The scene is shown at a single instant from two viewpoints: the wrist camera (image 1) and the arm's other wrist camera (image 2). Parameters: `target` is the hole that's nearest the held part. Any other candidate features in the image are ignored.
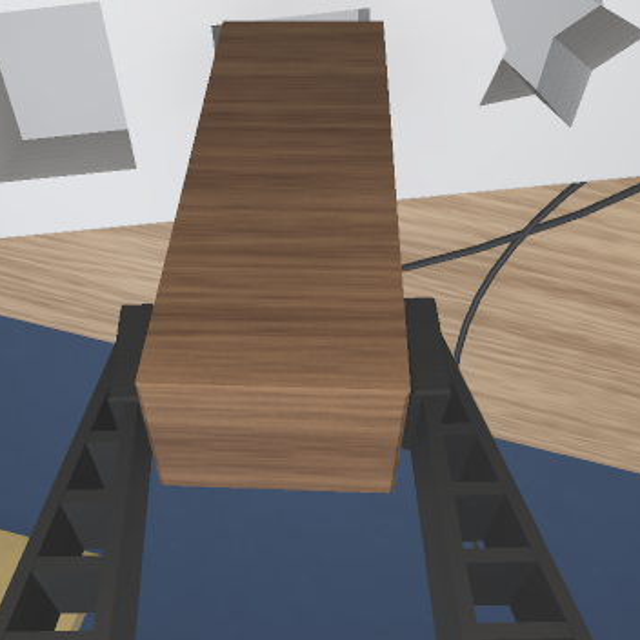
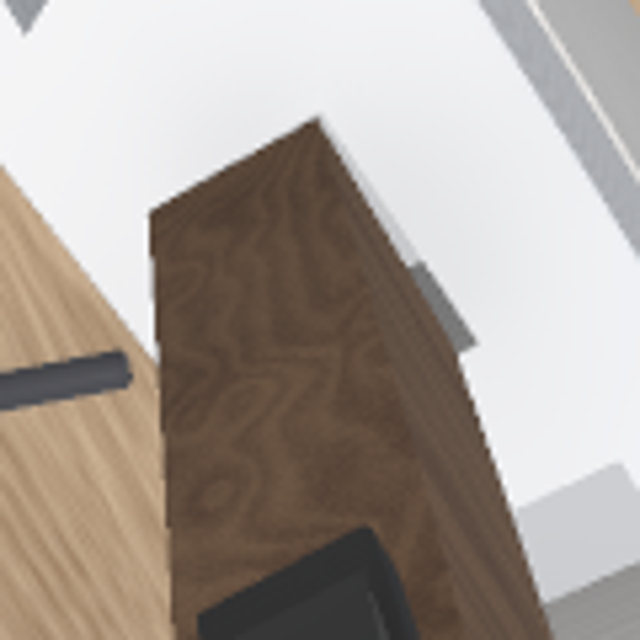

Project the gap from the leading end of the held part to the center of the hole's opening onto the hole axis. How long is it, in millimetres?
3.5 mm
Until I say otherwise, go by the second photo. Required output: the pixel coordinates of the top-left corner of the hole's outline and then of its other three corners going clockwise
[158, 205], [320, 111], [479, 343], [320, 423]
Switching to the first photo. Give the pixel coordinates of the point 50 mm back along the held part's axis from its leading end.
[293, 182]
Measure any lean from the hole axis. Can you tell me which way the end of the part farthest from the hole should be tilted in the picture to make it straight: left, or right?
Right
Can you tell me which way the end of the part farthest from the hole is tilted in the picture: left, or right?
Left
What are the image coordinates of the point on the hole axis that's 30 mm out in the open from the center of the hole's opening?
[298, 110]
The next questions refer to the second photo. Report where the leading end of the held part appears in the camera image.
[304, 278]
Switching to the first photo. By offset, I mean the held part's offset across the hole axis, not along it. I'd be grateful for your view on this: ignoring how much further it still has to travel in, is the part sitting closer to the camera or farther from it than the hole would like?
closer
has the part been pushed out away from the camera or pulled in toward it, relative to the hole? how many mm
pulled in toward the camera, 0.8 mm
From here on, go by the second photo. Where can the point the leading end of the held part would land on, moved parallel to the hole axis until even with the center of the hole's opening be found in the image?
[307, 265]
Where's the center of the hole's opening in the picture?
[321, 274]
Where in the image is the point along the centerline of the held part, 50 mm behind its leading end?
[352, 490]
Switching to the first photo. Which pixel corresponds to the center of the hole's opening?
[294, 72]
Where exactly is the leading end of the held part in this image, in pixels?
[302, 71]
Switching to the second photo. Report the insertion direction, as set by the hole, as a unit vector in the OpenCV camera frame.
[0.21, -0.53, 0.82]
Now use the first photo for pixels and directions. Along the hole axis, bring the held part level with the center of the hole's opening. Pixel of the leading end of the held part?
[302, 67]
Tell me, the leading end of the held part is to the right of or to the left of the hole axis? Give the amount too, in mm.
Right, 2.1 mm
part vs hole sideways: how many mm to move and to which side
2.1 mm, left
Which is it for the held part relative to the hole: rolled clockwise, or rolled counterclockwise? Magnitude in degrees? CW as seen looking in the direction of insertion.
Clockwise, 4 deg
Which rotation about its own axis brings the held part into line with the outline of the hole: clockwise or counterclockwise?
Counterclockwise
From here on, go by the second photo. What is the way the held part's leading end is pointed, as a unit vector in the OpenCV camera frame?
[0.02, -0.51, 0.86]
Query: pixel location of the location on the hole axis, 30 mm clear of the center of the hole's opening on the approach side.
[302, 393]
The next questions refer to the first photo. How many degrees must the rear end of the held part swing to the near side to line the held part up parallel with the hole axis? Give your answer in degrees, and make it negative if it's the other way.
9
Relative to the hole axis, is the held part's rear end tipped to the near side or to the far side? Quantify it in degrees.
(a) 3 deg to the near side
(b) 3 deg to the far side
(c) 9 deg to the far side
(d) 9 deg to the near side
c
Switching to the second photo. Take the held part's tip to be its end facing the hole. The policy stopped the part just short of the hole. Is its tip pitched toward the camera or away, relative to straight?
Its tip is pitched away from the camera.
